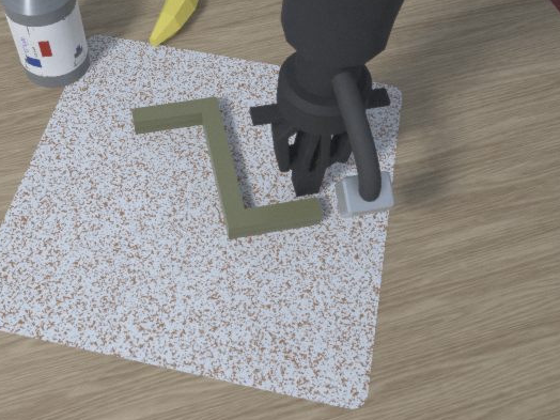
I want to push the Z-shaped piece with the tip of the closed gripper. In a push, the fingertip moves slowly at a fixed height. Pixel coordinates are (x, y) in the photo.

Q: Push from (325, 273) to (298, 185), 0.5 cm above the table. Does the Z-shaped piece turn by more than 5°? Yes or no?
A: Yes
